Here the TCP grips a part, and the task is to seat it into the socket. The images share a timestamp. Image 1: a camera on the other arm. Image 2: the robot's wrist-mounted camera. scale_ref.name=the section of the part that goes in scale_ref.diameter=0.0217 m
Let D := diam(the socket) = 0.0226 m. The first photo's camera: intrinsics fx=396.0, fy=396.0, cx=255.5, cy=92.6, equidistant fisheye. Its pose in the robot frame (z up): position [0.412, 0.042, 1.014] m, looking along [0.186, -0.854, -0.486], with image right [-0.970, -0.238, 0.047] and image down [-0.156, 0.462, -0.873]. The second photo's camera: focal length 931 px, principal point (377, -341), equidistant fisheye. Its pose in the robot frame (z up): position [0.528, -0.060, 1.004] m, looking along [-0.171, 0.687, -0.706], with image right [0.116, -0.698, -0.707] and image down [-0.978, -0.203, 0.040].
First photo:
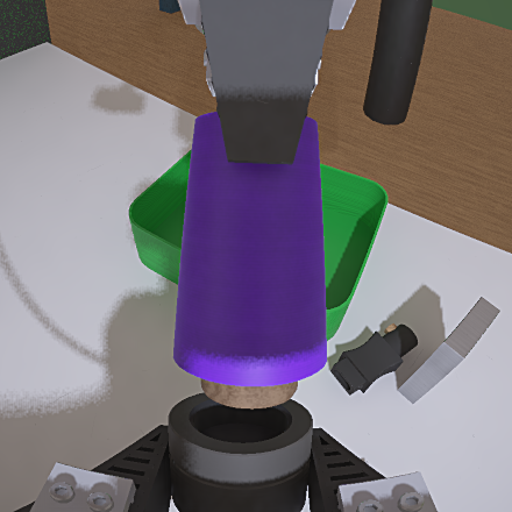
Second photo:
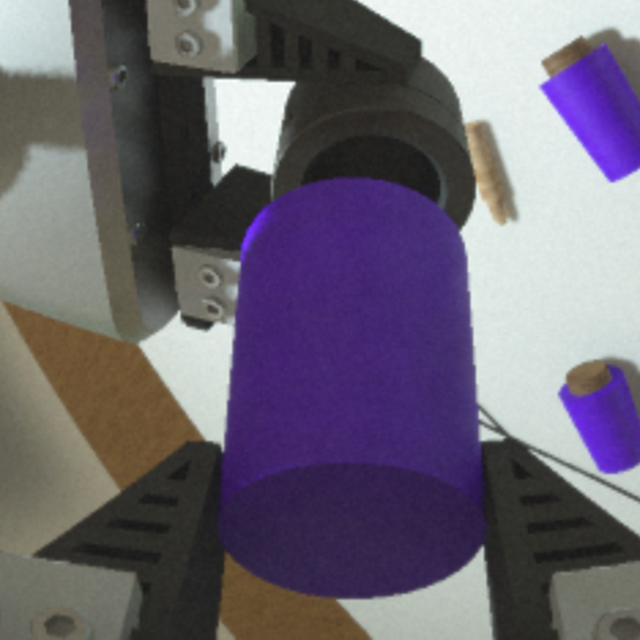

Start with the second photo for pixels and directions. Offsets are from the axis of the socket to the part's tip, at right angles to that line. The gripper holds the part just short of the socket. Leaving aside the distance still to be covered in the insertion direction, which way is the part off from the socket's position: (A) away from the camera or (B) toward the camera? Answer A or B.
A

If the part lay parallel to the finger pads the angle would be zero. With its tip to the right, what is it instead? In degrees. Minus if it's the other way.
0

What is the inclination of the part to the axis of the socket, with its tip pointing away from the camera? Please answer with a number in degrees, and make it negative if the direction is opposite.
0

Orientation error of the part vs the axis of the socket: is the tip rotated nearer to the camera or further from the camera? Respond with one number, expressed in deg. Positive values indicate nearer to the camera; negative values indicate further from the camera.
0

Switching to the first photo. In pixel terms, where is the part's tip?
(249, 388)

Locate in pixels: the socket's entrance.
(240, 417)

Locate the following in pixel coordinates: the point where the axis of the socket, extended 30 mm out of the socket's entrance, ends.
(243, 306)

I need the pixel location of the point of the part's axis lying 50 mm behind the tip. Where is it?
(254, 177)

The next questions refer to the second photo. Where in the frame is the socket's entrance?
(373, 194)

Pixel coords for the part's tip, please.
(354, 236)

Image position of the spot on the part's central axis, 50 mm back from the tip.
(352, 462)

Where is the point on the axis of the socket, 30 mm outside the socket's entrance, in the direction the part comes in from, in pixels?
(375, 301)

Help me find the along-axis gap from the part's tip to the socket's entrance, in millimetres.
10.1 mm

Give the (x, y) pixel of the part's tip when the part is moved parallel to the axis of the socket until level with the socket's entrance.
(355, 203)

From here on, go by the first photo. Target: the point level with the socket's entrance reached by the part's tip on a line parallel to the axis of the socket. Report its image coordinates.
(248, 423)

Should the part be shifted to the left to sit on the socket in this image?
Yes

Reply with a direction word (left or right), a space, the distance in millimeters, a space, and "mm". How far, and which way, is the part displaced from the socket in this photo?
right 1.8 mm
